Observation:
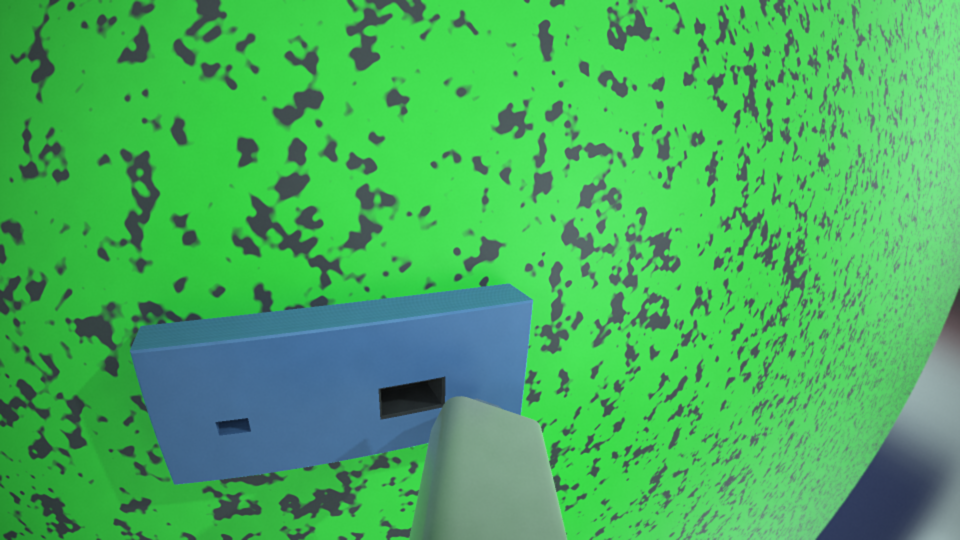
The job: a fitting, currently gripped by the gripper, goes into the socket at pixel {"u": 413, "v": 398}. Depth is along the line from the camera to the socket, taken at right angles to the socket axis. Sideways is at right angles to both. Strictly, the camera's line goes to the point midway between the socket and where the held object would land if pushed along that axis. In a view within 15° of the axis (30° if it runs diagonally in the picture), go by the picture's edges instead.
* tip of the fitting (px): (485, 405)
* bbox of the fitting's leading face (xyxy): [472, 398, 498, 413]
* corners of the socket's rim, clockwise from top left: (381, 390), (443, 379), (442, 405), (382, 417)
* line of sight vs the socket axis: 38°
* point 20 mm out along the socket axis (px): (448, 455)
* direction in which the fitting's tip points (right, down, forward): [0.00, -0.36, 0.93]
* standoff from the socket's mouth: 3.5 mm
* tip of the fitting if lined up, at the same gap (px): (418, 407)
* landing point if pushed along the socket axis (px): (478, 397)
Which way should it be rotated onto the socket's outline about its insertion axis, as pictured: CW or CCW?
CCW
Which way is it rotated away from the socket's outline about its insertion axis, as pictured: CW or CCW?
CW
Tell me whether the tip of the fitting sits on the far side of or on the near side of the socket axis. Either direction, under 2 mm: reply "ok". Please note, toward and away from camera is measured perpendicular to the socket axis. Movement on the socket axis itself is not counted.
far side
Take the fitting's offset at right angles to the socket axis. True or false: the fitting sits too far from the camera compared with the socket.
True
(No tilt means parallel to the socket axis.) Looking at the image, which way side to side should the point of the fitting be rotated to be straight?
Left
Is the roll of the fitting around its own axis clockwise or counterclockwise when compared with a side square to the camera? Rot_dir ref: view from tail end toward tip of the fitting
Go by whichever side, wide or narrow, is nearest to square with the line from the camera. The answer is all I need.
clockwise
